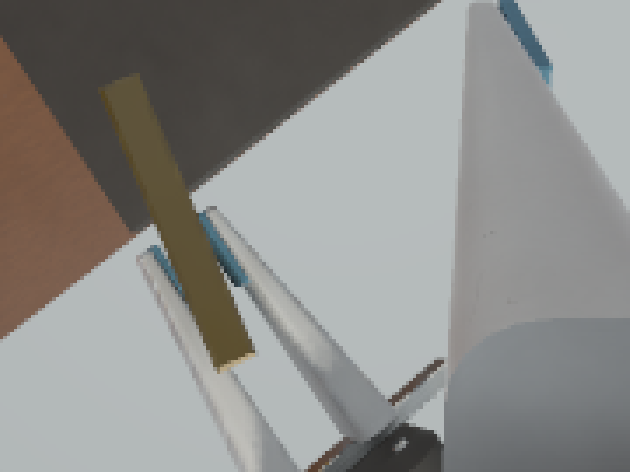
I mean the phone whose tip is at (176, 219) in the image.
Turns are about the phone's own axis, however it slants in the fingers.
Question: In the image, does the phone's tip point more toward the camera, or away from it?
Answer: Toward
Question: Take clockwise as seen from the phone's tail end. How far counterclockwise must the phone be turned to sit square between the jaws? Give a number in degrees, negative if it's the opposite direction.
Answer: -11
